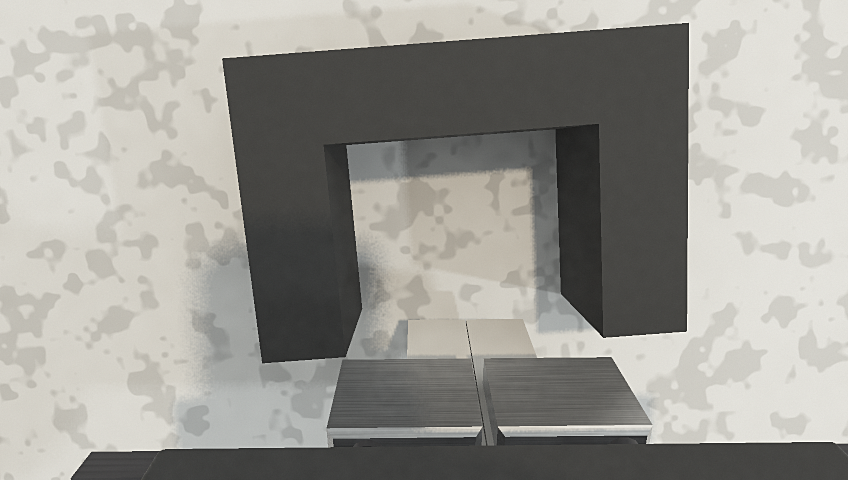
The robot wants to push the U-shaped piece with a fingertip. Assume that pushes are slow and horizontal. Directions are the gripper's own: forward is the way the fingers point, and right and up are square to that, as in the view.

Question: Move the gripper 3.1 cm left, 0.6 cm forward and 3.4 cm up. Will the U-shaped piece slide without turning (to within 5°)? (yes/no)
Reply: no

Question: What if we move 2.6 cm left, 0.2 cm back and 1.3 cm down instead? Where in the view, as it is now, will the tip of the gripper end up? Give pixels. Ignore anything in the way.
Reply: (350, 399)
